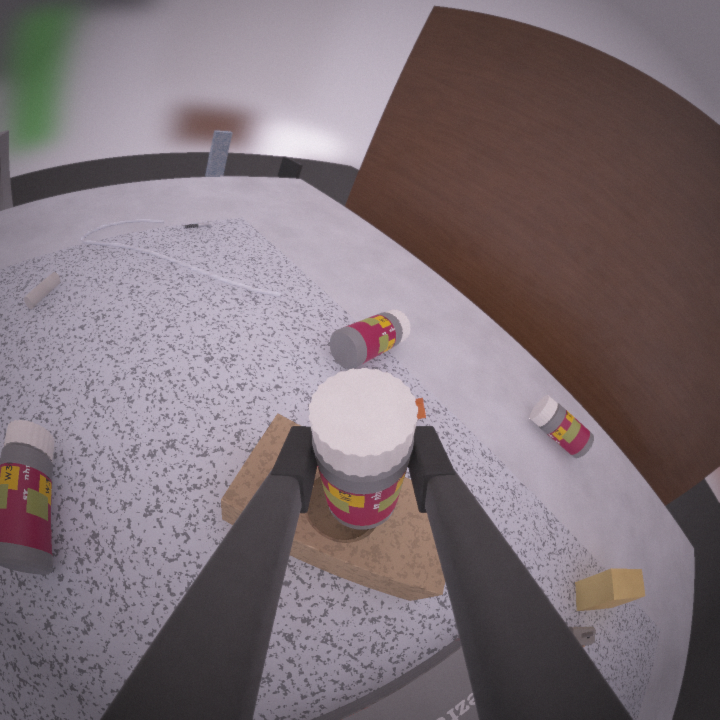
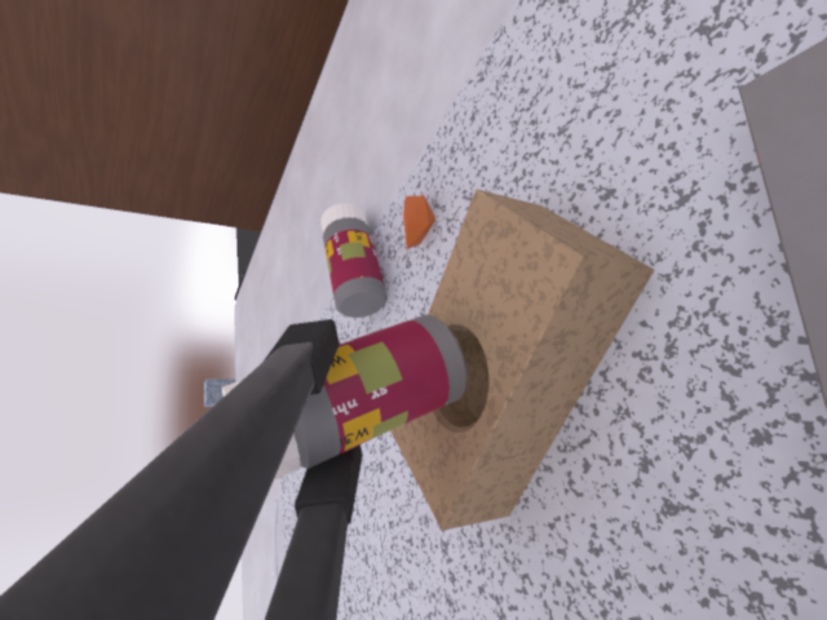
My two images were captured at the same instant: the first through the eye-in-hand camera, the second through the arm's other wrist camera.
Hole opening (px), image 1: (342, 503)
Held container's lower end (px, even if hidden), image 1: (362, 498)
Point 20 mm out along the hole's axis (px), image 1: (358, 487)
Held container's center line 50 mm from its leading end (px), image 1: (362, 442)
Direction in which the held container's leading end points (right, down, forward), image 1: [0.00, 0.71, 0.71]
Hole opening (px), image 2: (454, 377)
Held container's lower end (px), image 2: (443, 355)
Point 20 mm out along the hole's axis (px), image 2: (403, 378)
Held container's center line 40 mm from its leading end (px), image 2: (334, 399)
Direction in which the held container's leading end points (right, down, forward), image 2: [0.85, -0.28, 0.45]
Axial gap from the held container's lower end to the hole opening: 4.8 mm
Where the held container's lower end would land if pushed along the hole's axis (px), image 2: (454, 355)
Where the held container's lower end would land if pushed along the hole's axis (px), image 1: (358, 501)
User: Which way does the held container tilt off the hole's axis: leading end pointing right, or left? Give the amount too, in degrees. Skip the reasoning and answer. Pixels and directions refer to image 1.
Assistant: Right, 20°
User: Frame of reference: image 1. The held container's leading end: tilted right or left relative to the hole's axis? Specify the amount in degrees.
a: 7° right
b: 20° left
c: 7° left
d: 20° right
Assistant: d
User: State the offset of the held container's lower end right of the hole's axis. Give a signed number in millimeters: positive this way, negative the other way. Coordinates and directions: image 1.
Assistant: 7.2
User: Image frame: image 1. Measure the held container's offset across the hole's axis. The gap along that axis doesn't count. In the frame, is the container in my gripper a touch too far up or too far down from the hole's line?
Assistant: up
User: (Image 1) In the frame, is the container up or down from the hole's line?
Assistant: It's up from the line in the frame.
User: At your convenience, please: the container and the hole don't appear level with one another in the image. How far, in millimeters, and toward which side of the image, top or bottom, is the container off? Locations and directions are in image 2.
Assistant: Toward the top, 7.5 mm
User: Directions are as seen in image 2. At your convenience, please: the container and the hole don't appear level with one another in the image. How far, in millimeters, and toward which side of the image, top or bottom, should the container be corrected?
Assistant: Toward the bottom, 7.5 mm
